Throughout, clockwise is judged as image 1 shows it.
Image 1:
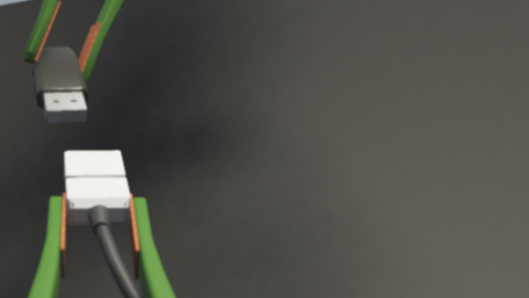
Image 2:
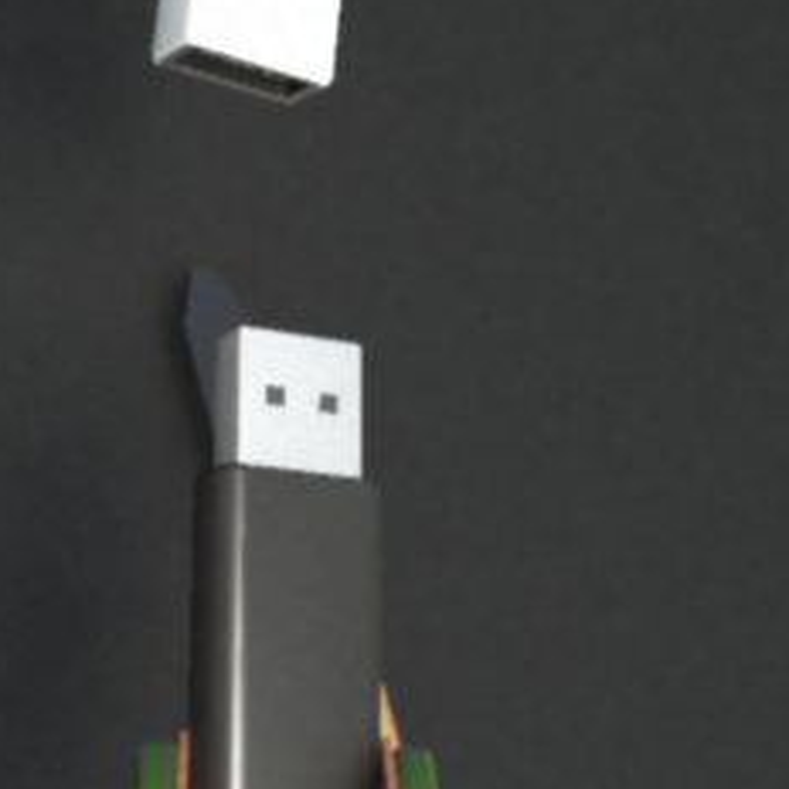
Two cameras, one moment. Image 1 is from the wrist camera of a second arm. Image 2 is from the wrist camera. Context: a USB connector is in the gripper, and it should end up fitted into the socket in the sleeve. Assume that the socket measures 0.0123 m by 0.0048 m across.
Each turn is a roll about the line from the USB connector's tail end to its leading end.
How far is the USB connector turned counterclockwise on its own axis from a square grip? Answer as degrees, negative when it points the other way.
29
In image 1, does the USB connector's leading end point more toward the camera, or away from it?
Toward
